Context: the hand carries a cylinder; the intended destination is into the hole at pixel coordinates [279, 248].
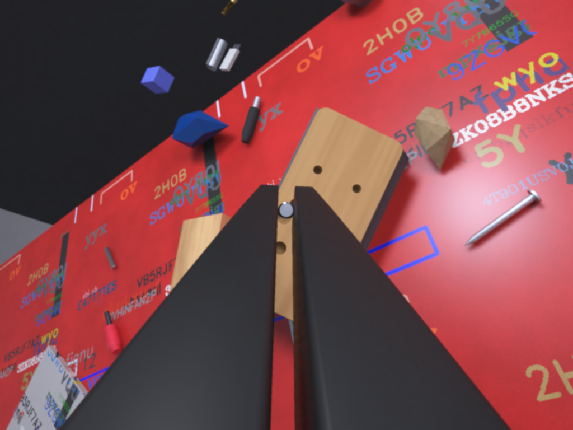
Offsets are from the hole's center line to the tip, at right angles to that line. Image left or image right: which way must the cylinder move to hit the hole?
Image left
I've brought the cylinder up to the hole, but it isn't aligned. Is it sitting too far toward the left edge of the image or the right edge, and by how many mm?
The right edge, 1.1 mm
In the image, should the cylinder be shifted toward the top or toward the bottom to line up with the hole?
Toward the bottom
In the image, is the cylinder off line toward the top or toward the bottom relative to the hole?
Toward the top
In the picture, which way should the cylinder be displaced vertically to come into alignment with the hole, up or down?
Down
